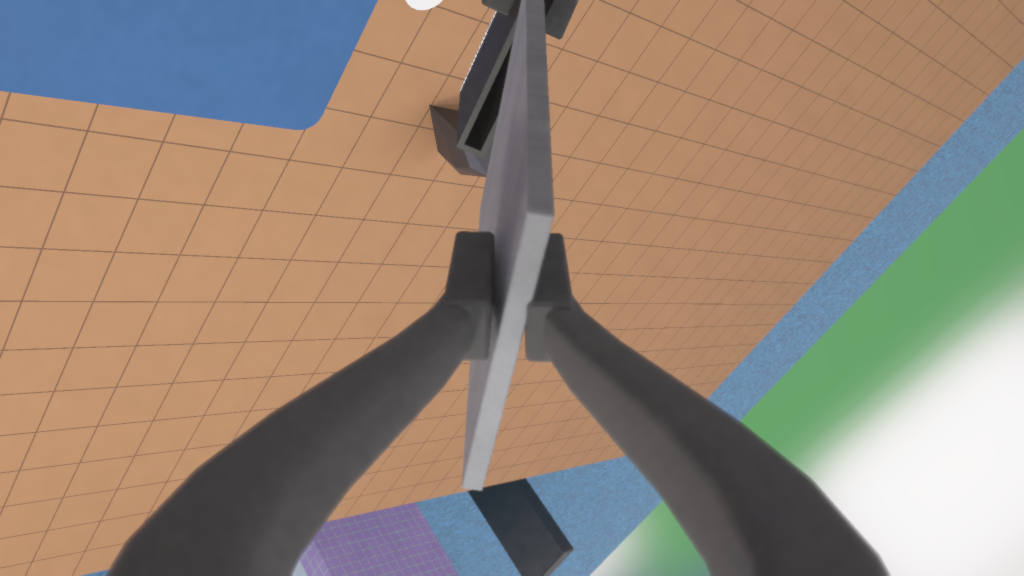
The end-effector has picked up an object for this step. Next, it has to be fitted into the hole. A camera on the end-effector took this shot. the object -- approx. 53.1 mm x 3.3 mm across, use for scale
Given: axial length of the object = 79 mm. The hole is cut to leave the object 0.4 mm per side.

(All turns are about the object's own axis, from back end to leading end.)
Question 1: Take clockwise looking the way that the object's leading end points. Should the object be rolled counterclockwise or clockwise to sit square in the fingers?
Counterclockwise

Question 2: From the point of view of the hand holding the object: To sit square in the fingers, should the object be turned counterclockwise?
Yes

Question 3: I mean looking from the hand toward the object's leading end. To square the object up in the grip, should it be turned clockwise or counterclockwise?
Counterclockwise
